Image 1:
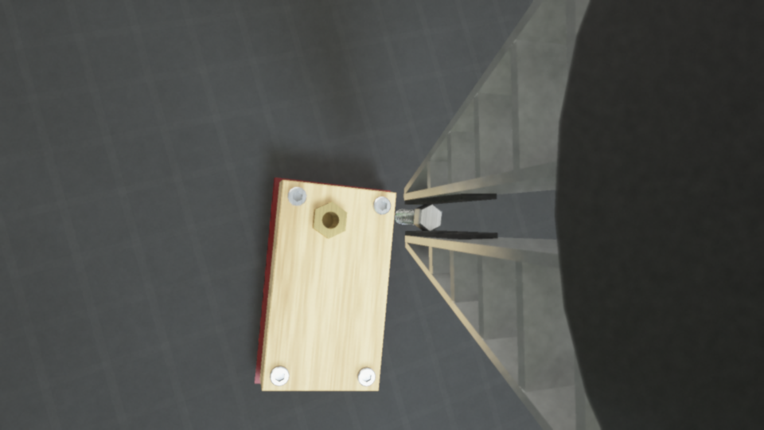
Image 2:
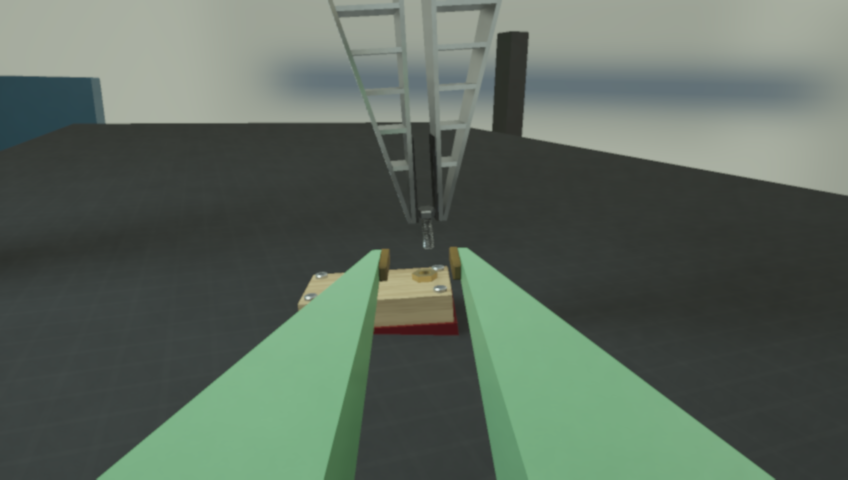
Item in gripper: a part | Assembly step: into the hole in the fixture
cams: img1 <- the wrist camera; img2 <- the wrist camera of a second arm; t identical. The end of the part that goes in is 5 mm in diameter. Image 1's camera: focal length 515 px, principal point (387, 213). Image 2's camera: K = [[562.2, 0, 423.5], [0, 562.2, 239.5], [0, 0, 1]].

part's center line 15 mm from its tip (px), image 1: (423, 217)
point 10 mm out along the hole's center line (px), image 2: (423, 254)
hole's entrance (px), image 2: (424, 272)

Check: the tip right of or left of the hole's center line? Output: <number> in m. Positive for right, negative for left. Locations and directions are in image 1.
0.0201

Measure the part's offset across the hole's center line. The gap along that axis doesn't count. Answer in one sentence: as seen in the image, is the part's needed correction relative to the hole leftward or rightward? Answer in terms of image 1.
Its needed correction is leftward.
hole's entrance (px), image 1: (330, 220)

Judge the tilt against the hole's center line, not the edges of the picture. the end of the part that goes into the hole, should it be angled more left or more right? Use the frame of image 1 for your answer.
right

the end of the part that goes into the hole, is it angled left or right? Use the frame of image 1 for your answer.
left
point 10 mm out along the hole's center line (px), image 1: (335, 220)

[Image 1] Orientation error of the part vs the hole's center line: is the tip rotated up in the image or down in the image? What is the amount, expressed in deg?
up, 2°
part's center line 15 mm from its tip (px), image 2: (426, 218)
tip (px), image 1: (401, 216)
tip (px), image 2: (428, 247)
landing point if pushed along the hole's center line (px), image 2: (431, 285)
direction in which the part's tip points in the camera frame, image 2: [0.07, 0.91, 0.42]

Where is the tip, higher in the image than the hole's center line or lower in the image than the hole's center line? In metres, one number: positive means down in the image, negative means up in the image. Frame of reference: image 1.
-0.0012

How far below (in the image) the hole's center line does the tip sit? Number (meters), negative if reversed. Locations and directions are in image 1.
-0.0012
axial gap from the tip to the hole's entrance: 0.0196 m
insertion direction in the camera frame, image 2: [0.06, 0.96, 0.27]
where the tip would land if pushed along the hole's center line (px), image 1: (384, 217)

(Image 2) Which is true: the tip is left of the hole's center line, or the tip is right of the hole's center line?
right
